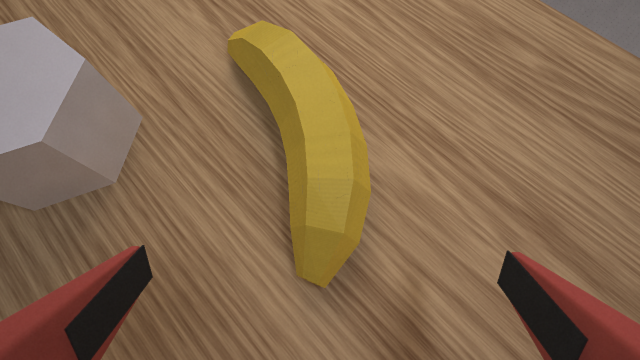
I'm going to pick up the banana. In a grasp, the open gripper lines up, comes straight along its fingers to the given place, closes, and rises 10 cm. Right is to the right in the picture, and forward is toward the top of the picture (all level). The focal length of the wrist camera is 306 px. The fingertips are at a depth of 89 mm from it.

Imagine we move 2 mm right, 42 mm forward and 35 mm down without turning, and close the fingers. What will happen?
It's held firmly, and lifts cleanly.
